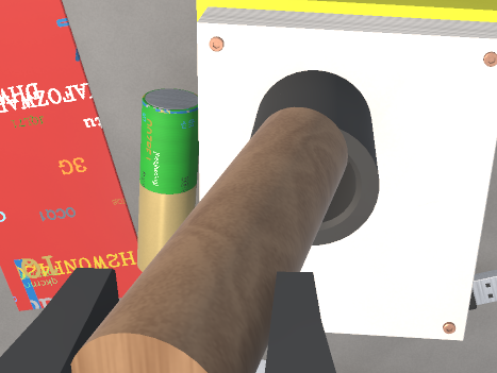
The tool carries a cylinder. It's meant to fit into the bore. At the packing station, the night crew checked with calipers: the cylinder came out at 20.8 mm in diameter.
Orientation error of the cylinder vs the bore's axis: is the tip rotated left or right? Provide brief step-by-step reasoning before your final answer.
Tip at (301, 151)
50 mm back along its center line: (222, 279)
If it were straight, that would be at (286, 291)
The difference has a component of 64.9 px left
At about 6.5 px/mm, that's 64.9 / 6.5 = 10.0 mm
Its rear end leans asin(10.0 / 50) = 12° that way, so its tip points right
Answer: Right
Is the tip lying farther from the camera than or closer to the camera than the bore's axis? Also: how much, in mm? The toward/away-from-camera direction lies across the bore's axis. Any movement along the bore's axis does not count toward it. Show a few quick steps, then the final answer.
Tip at (301, 151), bore at (309, 186)
Gap along the axis ≈ 7.8 mm
Pushed straight in, it lands at (302, 137)
Its miss has a component of 48.6 px closer to the camera
Scale that way ≈ 3.85 px/mm
Offset = 48.6 / 3.85 = 12.6 mm
Answer: Closer, 12.6 mm
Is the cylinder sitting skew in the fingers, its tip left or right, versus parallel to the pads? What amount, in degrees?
Right, 12 degrees
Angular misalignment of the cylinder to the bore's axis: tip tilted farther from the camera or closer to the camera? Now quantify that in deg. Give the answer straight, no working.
0 degrees
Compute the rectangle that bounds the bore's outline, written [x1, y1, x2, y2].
[263, 144, 356, 226]
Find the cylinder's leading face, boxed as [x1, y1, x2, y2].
[256, 107, 347, 194]
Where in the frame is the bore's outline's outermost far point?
(305, 226)
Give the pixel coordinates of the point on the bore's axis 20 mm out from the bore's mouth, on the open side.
(306, 231)
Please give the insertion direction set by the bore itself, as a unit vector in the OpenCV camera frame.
[0.03, -0.39, 0.92]
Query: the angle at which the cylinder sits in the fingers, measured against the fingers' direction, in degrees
12 degrees
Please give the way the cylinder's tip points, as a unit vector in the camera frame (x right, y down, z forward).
[0.23, -0.36, 0.91]
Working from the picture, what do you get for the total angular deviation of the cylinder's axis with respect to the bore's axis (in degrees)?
12 degrees
